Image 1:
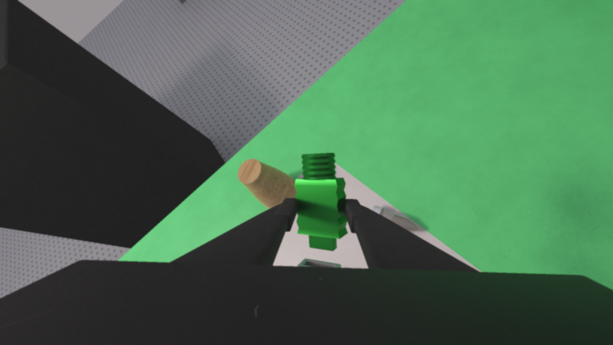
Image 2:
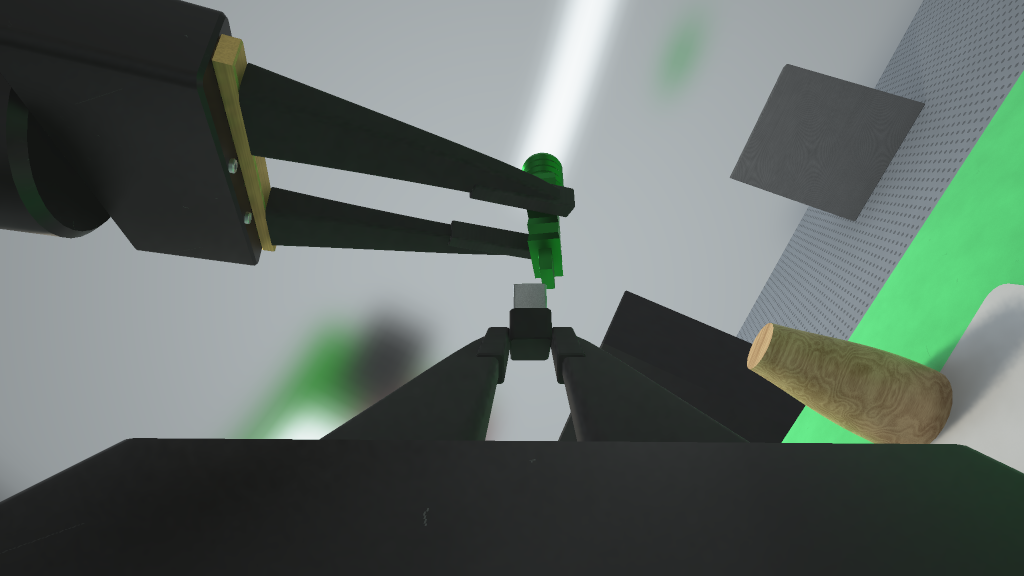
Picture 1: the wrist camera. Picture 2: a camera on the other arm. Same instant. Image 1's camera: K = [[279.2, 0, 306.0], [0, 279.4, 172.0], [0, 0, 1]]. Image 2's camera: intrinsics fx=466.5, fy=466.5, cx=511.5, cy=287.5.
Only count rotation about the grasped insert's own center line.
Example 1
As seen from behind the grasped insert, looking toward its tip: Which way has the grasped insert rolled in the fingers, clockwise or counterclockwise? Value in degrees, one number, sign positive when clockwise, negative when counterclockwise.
28
